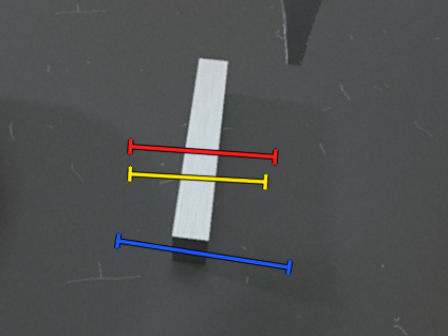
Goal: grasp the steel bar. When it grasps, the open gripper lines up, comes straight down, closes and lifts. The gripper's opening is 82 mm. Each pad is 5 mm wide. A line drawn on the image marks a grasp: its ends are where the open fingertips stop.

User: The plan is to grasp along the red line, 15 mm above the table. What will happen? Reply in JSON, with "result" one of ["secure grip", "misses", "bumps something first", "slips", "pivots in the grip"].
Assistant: {"result": "secure grip"}
